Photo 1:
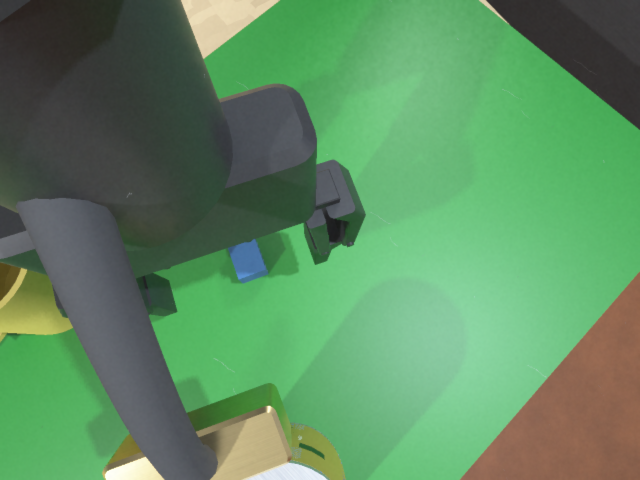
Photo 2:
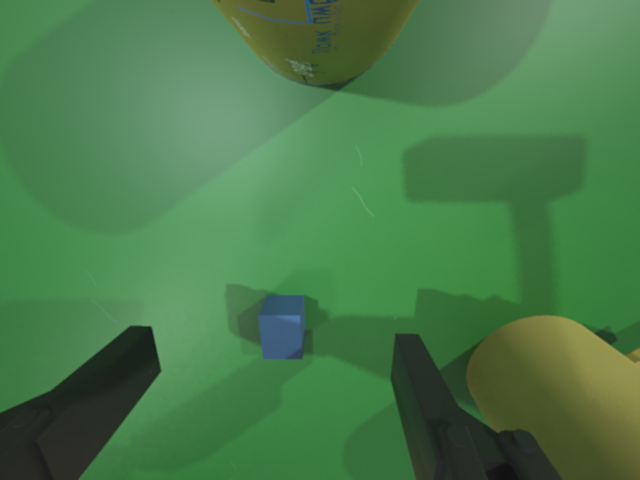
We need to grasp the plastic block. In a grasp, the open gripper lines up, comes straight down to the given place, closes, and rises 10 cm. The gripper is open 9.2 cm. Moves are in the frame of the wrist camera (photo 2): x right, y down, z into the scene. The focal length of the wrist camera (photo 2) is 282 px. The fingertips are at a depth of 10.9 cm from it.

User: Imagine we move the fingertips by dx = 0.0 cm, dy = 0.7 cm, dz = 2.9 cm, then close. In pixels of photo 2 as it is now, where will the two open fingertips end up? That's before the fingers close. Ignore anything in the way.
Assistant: [191, 340] and [378, 346]

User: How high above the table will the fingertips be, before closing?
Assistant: 2.5 cm

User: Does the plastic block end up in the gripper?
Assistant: No

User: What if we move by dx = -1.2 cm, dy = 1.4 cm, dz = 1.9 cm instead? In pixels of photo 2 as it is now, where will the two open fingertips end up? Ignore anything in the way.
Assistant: [153, 364] and [354, 370]

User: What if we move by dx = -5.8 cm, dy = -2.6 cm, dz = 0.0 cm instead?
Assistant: [9, 284] and [240, 290]

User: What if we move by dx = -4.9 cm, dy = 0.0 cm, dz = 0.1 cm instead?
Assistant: [36, 348] and [266, 356]

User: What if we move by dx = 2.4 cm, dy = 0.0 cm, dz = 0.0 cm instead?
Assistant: [216, 349] and [454, 357]

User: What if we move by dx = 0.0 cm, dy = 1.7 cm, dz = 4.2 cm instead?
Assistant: [202, 351] and [372, 356]
